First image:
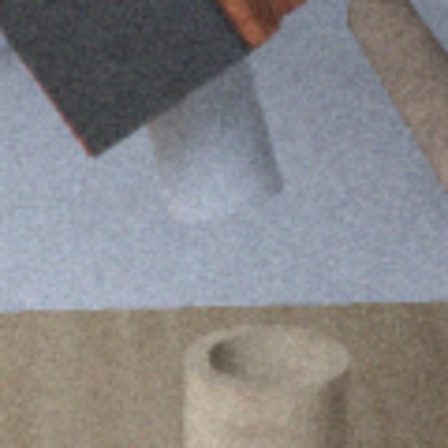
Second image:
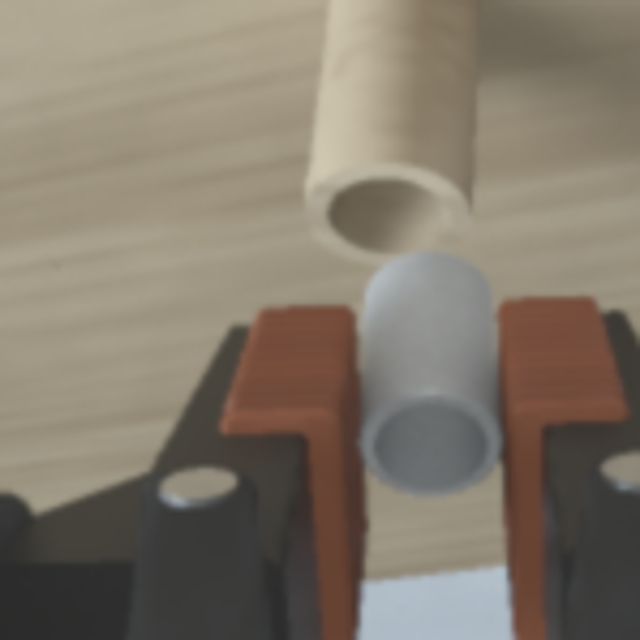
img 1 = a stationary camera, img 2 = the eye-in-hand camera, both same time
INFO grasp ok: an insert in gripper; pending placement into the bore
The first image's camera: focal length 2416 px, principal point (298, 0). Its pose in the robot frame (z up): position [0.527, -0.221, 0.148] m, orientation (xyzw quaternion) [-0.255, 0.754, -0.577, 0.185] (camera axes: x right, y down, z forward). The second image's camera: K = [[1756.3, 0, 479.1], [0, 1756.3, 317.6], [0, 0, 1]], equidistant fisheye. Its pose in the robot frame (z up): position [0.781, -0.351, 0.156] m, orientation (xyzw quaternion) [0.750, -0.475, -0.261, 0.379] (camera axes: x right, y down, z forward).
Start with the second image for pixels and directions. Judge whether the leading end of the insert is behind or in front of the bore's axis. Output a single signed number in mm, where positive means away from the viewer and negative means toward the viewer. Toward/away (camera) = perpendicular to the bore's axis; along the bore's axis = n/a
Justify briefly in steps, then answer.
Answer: The second image: tip at (429, 304), bore at (388, 216)
The first image: tip at (228, 202), bore at (266, 356)
Let g be the gap along the axis, d the offset away from the second image's camera, and s the offset to the right in the second image
s ≈ 4.3 mm
In the second image it looks 7.4 mm out along the axis: 0.78 g + 0.62 d - 0.01 s = 7.4
In the first image it looks -4.0 mm across the axis (right is positive): 0.96 d + 0.29 s = -4.0
Solving: g = 13.9 mm, d = -5.5 mm
Answer: -5.5
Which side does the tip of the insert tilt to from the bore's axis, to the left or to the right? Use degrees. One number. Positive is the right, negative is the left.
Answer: -2
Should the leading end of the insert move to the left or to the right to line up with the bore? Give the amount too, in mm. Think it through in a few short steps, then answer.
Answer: Tip at (429, 304), bore at (388, 216)
Gap along the axis ≈ 13.8 mm
Pushed straight in, it lands at (436, 183)
Its miss has a component of 45.7 px to the right
Scale that way ≈ 10.66 px/mm
Offset = 45.7 / 10.66 = 4.3 mm
Answer: 4.3 mm left
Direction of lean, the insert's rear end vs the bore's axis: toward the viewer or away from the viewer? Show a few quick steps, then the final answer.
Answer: If it were straight, the insert would be seen about 54° from end-on
It's seen about 37° from end-on
Its rear end leans 54 - 37 = 17° toward the viewer, so its tip points away from the viewer
Answer: Toward
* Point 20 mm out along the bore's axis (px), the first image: (269, 161)
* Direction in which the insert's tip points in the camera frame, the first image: [0.27, 0.95, 0.13]
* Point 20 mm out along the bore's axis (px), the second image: (374, 394)
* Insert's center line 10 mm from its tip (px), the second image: (430, 376)
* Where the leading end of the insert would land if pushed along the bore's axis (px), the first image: (227, 332)
